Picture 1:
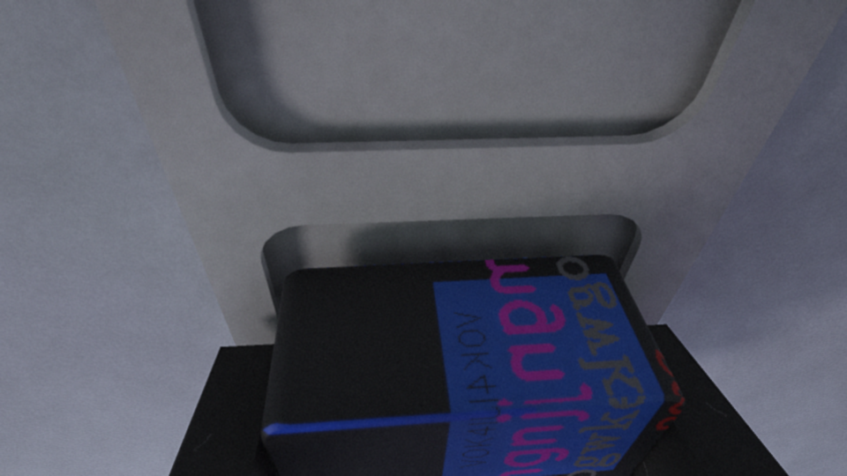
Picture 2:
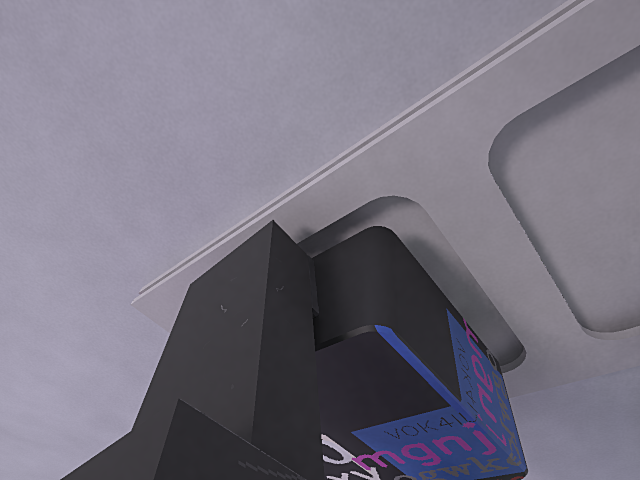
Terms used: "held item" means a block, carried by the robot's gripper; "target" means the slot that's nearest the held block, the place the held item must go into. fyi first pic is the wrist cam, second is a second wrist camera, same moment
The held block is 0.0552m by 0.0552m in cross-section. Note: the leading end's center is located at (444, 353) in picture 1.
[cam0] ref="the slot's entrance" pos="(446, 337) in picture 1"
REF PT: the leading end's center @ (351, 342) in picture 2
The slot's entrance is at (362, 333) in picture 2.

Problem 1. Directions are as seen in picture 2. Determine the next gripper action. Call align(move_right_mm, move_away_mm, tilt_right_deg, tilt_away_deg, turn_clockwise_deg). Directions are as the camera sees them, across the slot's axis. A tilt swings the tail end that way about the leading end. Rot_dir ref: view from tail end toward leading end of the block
align(2.6, -1.4, 0, 0, 0)
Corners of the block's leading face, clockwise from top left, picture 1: (284, 269), (615, 253), (549, 409), (322, 425)
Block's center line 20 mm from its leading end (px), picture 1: (459, 455)
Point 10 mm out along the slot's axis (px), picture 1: (453, 383)
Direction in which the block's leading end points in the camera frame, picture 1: [-0.09, -0.69, 0.72]
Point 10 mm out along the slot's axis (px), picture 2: (360, 367)
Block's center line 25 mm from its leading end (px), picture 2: (343, 441)
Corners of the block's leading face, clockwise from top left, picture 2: (204, 317), (382, 220), (501, 367), (333, 416)
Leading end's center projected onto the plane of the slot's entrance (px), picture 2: (352, 336)
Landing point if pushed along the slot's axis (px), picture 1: (443, 345)
